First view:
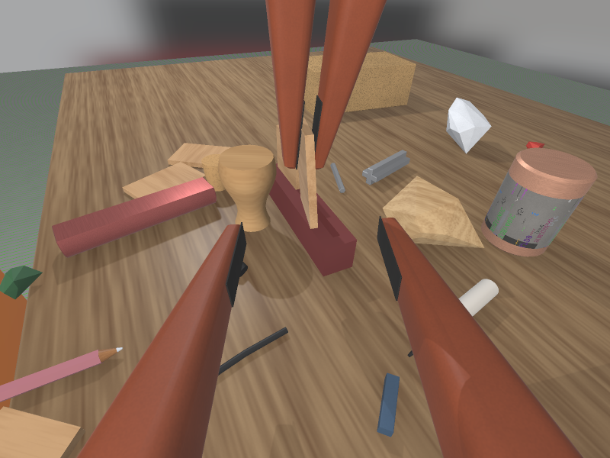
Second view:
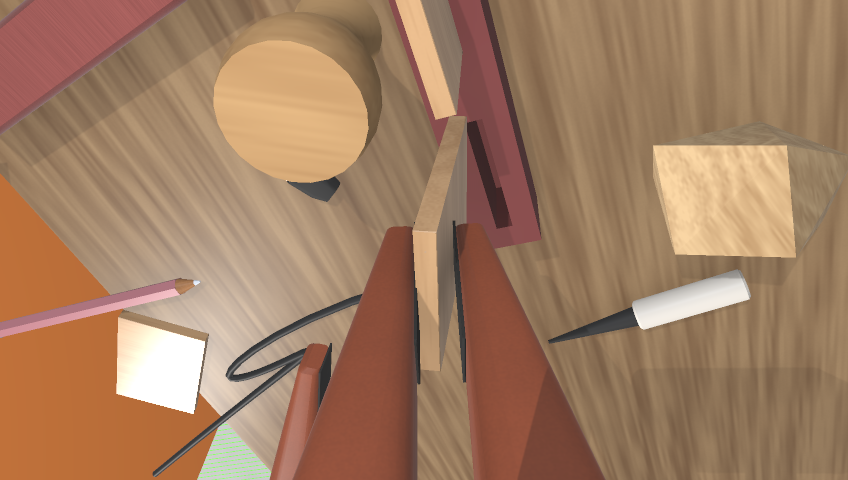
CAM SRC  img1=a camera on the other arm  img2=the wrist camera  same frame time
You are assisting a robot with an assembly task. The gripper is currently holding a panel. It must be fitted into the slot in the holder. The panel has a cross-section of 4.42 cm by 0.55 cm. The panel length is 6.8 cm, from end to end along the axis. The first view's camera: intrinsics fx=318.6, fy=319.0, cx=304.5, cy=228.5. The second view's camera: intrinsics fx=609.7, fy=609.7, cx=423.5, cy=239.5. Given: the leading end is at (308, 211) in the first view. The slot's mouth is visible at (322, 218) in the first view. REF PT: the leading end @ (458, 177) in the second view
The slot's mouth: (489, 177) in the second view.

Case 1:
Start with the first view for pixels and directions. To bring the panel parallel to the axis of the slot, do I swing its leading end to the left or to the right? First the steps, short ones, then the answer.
Leading end at (308, 211)
50 mm back along its center line: (304, 149)
If it were straight, that would be at (311, 151)
The difference has a component of 6.6 px to the left
At about 1.5 px/mm, that's 6.6 / 1.5 = 4.4 mm
Its rear end leans asin(4.4 / 50) = 5° that way, so its leading end points to the right
=> Left
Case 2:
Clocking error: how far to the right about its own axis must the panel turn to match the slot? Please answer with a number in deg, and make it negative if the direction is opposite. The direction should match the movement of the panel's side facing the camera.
+15
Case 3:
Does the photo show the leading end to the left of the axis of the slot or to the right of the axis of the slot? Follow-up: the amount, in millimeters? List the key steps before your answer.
Leading end at (308, 211), slot at (322, 218)
Gap along the axis ≈ 5.3 mm
Pushed straight in, it lands at (308, 217)
Its miss has a component of 14.2 px to the left
Scale that way ≈ 1.29 px/mm
Offset = 14.2 / 1.29 = 11.0 mm
=> Left, 11.0 mm
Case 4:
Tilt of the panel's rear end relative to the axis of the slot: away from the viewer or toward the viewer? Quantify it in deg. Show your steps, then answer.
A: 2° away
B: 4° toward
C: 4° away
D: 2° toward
If it were straight, the panel would be seen about 53° from end-on
It's seen about 57° from end-on
Its rear end leans 57 - 53 = 4° away from the viewer, so its leading end points toward the viewer
=> C
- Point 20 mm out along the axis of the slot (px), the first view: (324, 197)
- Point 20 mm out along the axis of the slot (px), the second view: (489, 211)
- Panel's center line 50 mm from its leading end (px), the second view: (437, 264)
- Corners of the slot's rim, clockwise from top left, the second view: (464, 123), (482, 119), (512, 225), (496, 228)
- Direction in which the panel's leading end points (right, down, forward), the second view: [0.16, -0.55, 0.82]
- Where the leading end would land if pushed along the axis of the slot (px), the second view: (459, 169)
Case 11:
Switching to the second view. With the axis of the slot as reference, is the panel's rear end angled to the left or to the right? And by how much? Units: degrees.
Left, 4°
